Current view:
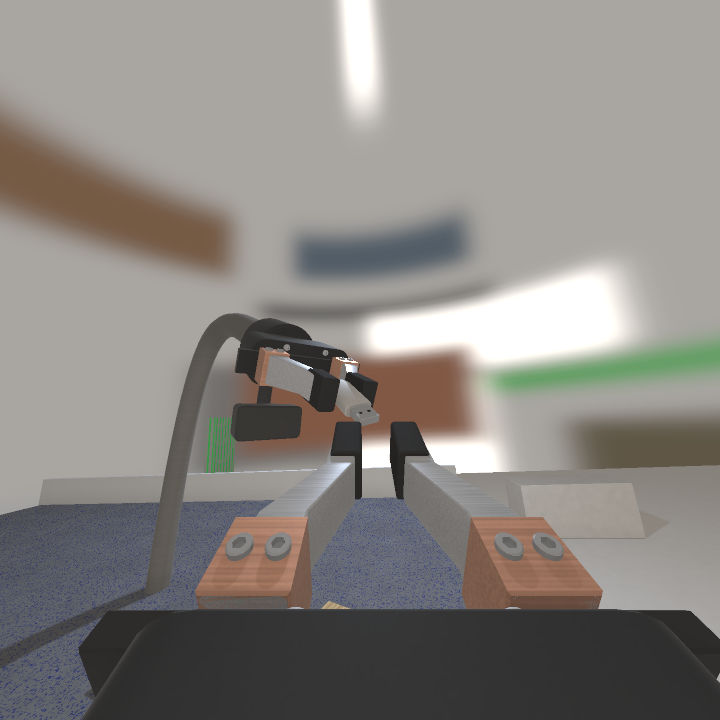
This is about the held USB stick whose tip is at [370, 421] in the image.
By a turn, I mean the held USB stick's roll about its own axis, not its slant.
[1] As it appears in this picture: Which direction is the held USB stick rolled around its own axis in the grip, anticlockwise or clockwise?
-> Anticlockwise
